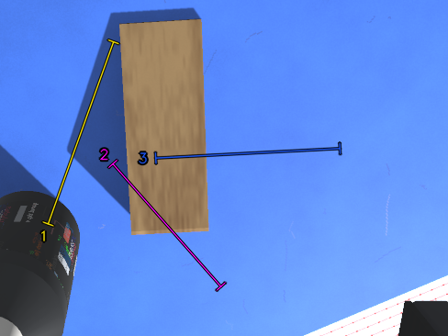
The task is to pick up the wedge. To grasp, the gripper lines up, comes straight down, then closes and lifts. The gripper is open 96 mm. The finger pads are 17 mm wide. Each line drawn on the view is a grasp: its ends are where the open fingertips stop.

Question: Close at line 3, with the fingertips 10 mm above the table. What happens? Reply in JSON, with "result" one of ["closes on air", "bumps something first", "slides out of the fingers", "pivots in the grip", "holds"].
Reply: {"result": "bumps something first"}
